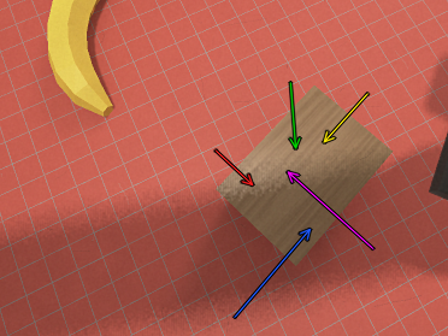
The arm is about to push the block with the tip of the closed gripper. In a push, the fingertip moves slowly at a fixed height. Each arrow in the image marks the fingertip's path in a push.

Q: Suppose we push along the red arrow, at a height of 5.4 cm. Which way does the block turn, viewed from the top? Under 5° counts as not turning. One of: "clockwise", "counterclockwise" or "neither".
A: counterclockwise
